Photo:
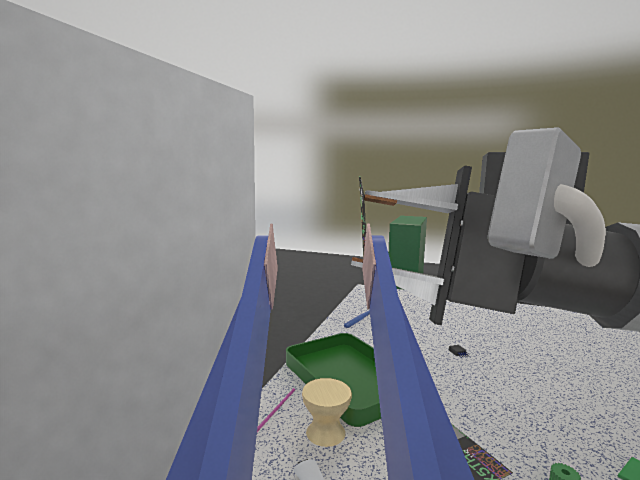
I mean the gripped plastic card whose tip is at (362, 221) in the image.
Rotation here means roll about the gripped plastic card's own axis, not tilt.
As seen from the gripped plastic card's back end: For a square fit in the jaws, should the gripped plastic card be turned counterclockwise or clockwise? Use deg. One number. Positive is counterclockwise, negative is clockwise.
14
